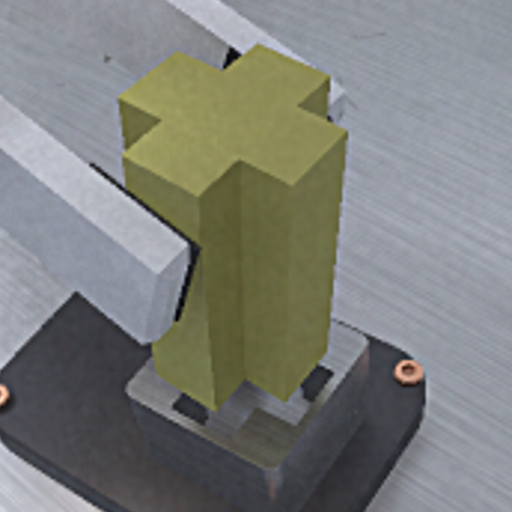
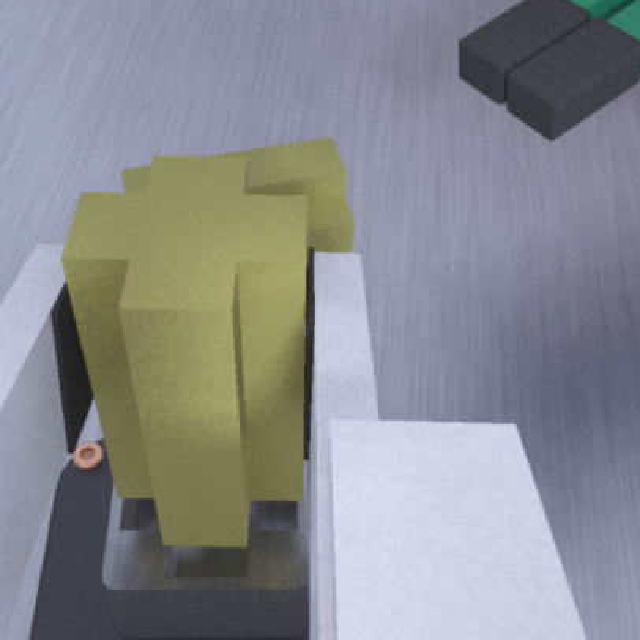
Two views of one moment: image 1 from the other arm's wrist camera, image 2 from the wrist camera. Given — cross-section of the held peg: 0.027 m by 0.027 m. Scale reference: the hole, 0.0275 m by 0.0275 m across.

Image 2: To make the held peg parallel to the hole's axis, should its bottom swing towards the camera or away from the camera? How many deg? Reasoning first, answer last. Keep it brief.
If it were straight, the held peg would be seen about 29° from end-on
It's seen about 35° from end-on
Its back end leans 35 - 29 = 6° away from the camera, so its bottom points towards the camera
So: 6° away

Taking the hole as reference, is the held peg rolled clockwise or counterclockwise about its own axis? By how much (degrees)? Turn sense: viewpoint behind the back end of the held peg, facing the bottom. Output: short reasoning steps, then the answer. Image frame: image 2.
Across its bottom, its midline runs from [124, 464] to [303, 467]
Matched to the hole, that would run from [123, 466] to [303, 464]
So it's rolled about 2° clockwise
So: 2° clockwise
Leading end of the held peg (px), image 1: [237, 335]
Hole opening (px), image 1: [247, 364]
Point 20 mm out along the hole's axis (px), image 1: [232, 286]
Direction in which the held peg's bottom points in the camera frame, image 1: [-0.08, 0.60, 0.80]
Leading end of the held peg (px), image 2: [213, 465]
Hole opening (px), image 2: [210, 493]
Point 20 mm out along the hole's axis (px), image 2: [203, 427]
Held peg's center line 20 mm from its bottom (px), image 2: [204, 379]
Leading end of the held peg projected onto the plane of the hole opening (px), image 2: [216, 493]
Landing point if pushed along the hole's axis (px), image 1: [244, 368]

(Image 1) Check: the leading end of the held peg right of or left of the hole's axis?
Left

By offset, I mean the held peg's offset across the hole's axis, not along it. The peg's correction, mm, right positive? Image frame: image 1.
0.6 mm
